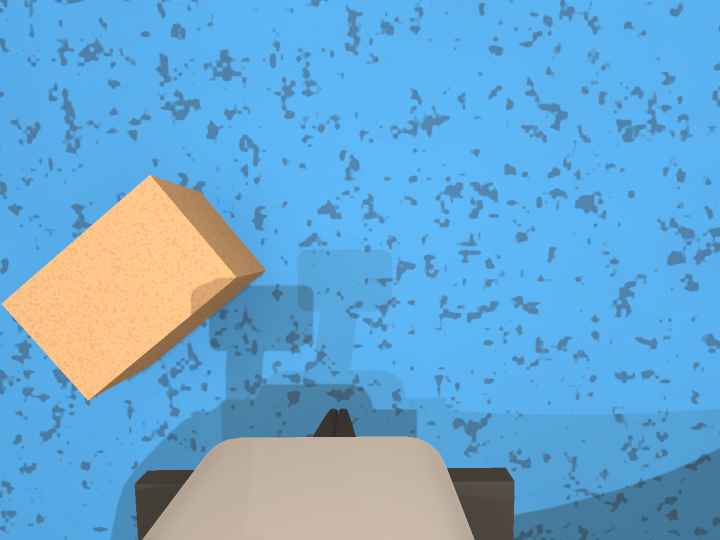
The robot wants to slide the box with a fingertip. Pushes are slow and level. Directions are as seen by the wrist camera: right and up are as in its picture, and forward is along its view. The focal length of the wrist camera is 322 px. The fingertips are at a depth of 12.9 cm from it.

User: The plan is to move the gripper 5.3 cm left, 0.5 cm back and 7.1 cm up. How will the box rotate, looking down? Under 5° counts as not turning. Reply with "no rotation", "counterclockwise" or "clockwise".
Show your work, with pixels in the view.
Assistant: The push goes from (338, 414) to (199, 236).
In the view, it goes mostly up.
The center of mass is at (150, 284). Projected to the push's height, it's at (158, 283).
The push's line passes right of the center of mass.
Pushing up, right of the center of mass, turns it counterclockwise.
Answer: counterclockwise
